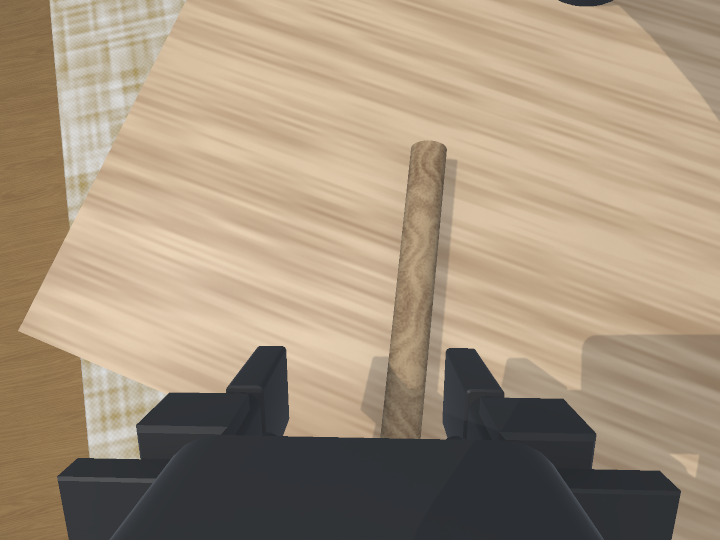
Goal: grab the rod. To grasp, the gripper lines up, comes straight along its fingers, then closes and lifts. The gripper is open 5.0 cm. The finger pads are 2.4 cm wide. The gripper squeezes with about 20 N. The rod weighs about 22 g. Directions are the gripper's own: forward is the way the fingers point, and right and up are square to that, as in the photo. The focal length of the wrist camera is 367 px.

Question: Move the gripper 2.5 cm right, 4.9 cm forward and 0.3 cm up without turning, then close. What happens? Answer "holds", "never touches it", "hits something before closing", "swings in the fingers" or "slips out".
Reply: holds

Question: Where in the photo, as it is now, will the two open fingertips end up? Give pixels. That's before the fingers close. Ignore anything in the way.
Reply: (368, 324) and (479, 325)

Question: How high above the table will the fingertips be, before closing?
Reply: 1.0 cm
